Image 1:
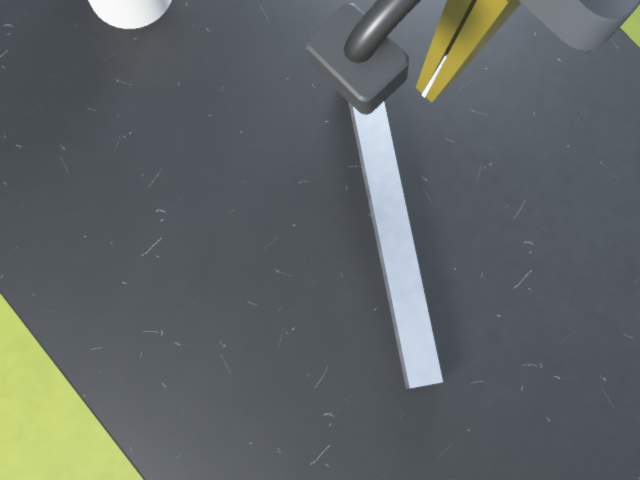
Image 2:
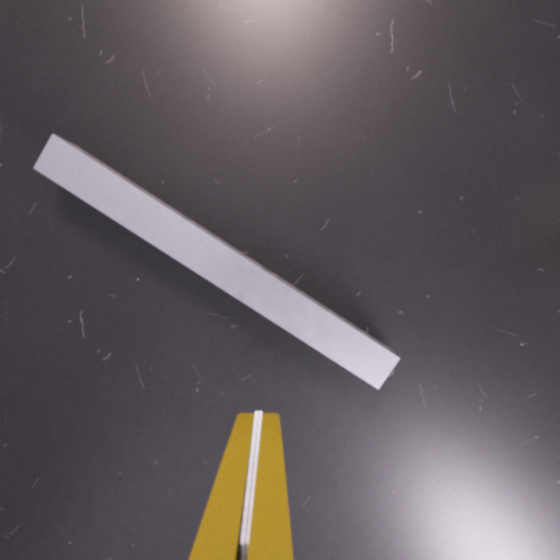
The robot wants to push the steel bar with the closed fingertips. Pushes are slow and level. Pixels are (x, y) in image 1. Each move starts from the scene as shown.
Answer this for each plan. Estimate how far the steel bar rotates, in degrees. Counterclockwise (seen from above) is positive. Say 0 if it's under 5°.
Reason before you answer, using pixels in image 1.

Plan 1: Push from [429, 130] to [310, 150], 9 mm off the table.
Center of mass: [389, 217]
Looking along the push, its line passes 62 mm right of the center of mass.
Pushing on the right turns it counterclockwise.
Answer: 27

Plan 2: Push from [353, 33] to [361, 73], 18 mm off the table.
Center of mass: [389, 217]
The line of the push goes through the center of mass.
That leaves almost no lever to turn it.
Answer: 0
